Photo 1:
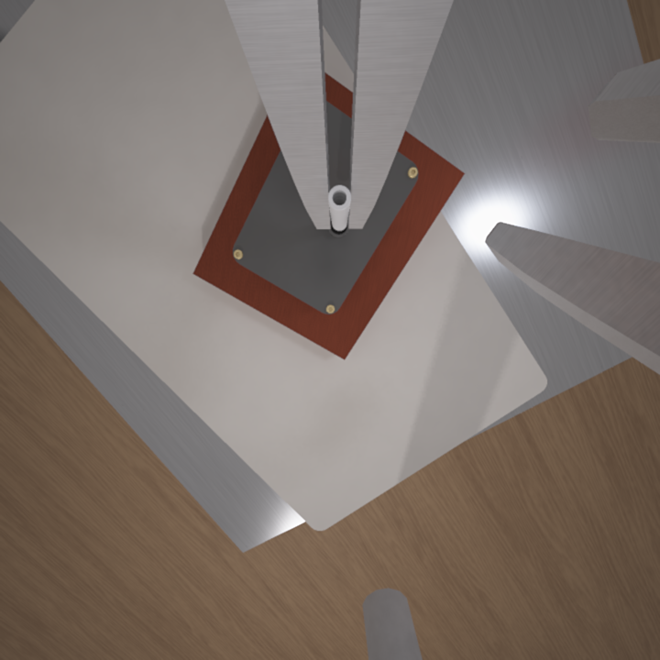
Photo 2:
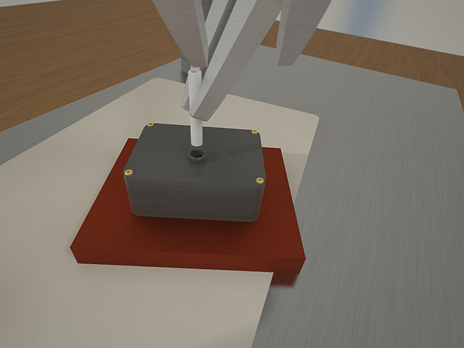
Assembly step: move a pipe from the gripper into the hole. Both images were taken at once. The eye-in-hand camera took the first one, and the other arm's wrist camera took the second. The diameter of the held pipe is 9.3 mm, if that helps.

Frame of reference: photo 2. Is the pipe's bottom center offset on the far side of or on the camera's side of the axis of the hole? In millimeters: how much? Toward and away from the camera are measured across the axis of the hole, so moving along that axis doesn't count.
Camera's side, 0.1 mm
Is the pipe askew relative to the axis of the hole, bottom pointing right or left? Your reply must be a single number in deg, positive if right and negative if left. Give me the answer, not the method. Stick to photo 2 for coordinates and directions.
1
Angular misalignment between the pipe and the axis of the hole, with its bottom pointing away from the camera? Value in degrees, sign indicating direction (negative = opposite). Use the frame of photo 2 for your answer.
-2
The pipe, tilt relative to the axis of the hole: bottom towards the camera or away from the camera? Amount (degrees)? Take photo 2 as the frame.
Towards, 2°
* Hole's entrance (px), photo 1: [338, 225]
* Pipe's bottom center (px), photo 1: [339, 222]
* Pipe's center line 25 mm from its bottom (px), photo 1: [339, 214]
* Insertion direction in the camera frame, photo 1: [-0.01, -0.23, 0.97]
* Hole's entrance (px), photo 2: [197, 153]
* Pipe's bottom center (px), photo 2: [196, 143]
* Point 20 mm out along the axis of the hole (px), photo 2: [197, 133]
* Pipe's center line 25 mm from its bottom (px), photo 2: [196, 115]
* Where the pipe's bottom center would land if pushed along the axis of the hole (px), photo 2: [196, 153]
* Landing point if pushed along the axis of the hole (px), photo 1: [338, 225]
